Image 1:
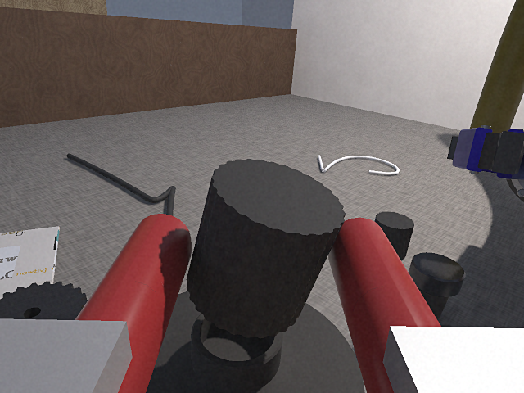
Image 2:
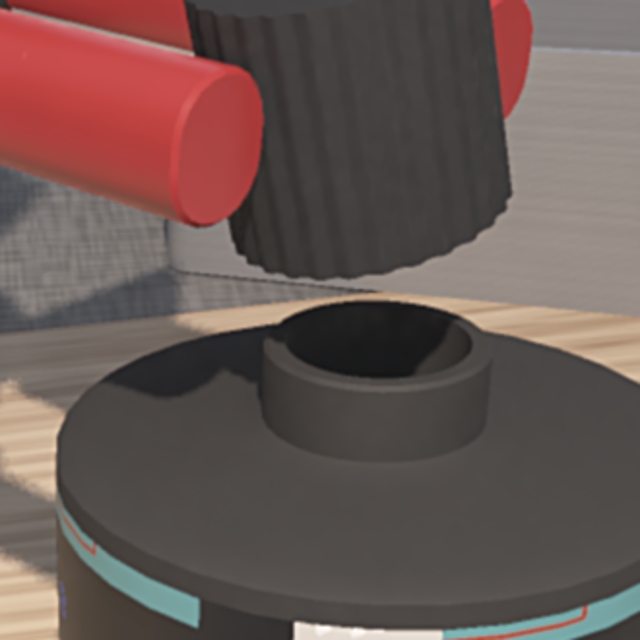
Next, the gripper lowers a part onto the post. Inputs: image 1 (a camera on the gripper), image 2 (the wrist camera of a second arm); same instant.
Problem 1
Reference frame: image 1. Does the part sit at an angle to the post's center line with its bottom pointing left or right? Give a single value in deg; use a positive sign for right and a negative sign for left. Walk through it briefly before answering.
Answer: Bottom at (245, 288)
20 mm back along its center line: (267, 225)
If it were straight, that would be at (249, 218)
The difference has a component of 18.1 px right
At about 4.35 px/mm, that's 18.1 / 4.35 = 4.2 mm
Its upper end leans asin(4.2 / 20) = 12° that way, so its bottom points left
Answer: -12

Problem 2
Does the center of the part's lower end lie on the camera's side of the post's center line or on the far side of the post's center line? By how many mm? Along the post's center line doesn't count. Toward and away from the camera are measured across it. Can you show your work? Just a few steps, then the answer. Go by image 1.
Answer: Image 1: bottom at (245, 288), post at (237, 330)
Image 2: bottom at (368, 211), post at (377, 340)
Let g be the gap along the axis, d the offset away from image 1's camera, and s the offset to the right in image 1
s ≈ 1.3 mm
In image 1 it looks 10.1 mm out along the axis: 0.71 g + 0.7 d - 0.01 s = 10.1
In image 2 it looks 14.0 mm out along the axis: 0.92 g - 0.23 d - 0.33 s = 14.0
Solving: g = 15.4 mm, d = -1.2 mm
Answer: 1.2 mm to the camera's side

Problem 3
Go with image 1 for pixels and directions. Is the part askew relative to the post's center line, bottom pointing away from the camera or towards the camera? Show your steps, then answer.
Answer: Bottom at (245, 288)
20 mm back along its center line: (267, 225)
If it were straight, that would be at (249, 218)
The difference has a component of 3.6 px towards the camera
At about 2.09 px/mm, that's 3.6 / 2.09 = 1.7 mm
Its upper end leans asin(1.7 / 20) = 5° that way, so its bottom points away from the camera
Answer: away
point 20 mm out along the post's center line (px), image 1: (241, 270)
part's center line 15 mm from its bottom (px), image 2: (348, 83)
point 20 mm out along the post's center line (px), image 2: (389, 169)
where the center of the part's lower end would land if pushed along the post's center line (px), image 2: (360, 341)
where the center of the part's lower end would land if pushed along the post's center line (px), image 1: (242, 334)
